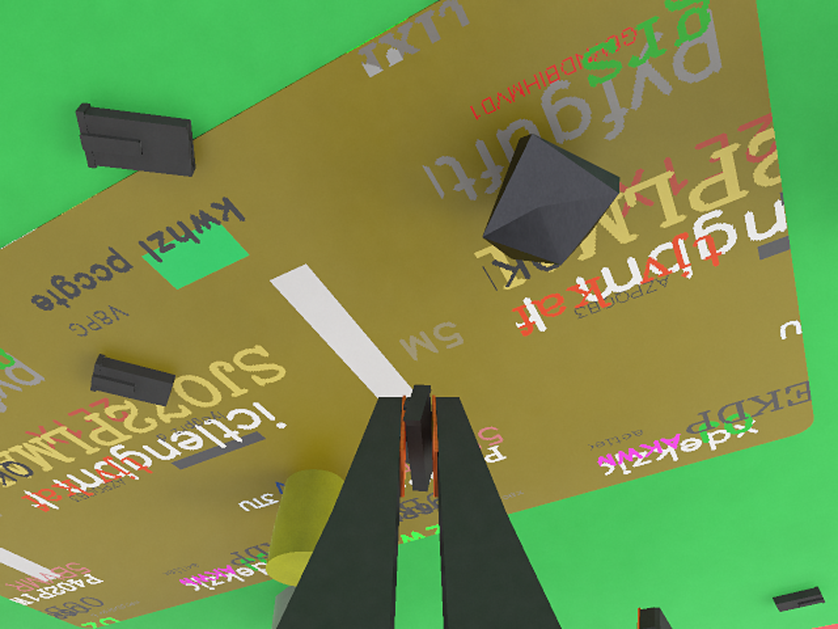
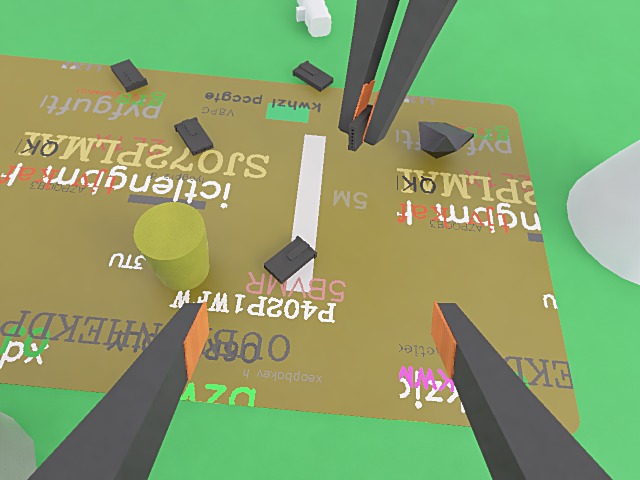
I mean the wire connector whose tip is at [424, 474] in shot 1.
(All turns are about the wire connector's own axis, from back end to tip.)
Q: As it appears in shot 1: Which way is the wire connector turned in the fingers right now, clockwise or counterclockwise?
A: Clockwise
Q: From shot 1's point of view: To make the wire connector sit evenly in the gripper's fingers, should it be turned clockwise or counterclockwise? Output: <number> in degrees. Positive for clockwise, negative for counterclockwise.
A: -11
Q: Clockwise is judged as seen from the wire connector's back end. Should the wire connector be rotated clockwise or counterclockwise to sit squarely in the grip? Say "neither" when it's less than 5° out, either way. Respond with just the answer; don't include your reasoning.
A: Counterclockwise
